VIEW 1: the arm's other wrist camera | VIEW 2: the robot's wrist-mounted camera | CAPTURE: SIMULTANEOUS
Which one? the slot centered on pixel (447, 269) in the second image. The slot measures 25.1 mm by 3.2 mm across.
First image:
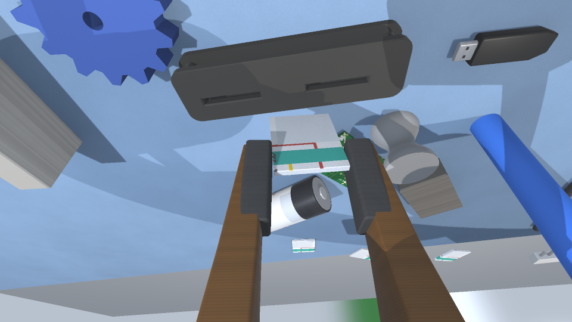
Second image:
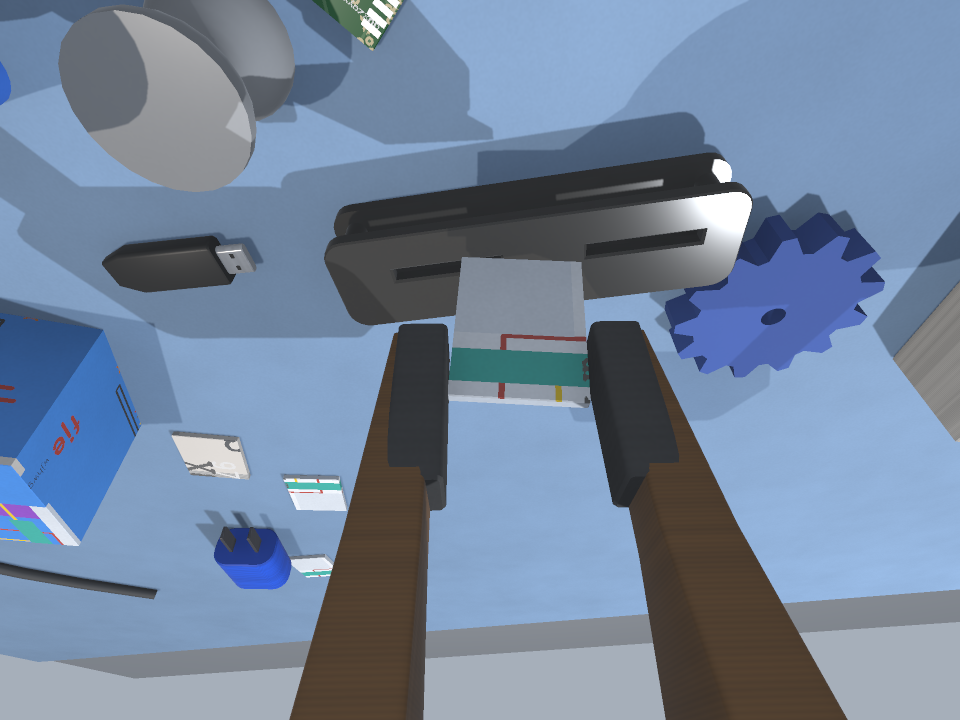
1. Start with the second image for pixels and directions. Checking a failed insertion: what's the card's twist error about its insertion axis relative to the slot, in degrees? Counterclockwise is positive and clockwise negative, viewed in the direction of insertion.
-8.3°

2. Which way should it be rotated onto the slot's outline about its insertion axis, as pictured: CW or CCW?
CCW

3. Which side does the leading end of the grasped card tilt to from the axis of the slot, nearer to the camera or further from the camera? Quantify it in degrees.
Nearer, 8.9 degrees

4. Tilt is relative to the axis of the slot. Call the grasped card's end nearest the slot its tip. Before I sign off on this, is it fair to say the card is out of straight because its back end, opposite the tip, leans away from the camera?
Yes

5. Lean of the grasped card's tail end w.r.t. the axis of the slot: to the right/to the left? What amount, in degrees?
Left, 4.8 degrees

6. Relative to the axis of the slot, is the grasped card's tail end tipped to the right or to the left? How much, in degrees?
Left, 4.8 degrees

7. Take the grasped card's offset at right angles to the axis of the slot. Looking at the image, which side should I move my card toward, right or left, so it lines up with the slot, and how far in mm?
Left, 15.9 mm

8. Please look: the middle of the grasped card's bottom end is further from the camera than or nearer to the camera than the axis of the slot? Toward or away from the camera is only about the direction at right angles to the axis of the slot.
Nearer

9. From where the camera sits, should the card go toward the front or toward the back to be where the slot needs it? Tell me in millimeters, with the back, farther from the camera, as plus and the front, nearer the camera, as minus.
+8.5 mm

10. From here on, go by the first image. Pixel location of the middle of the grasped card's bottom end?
(298, 117)

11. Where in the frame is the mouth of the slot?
(337, 84)

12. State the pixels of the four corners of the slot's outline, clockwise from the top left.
(306, 84), (369, 76), (368, 83), (306, 91)

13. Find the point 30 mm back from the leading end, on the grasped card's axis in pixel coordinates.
(311, 166)

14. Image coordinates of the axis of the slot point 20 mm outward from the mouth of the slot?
(345, 116)

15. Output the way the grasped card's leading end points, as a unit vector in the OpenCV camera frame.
[-0.09, -0.66, 0.75]

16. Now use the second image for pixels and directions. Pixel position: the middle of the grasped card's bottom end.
(520, 262)

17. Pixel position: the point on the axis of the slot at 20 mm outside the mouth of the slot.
(444, 331)

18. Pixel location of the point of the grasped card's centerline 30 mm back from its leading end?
(518, 391)

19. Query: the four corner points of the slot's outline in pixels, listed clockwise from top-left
(392, 270), (500, 256), (502, 268), (396, 281)

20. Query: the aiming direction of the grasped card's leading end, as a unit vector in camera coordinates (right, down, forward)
[0.06, -0.85, 0.53]

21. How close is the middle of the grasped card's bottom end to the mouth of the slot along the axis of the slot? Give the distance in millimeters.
9.5 mm

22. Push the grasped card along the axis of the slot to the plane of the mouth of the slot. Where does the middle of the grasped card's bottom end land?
(517, 235)

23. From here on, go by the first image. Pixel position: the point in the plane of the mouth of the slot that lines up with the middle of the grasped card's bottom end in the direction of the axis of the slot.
(297, 102)
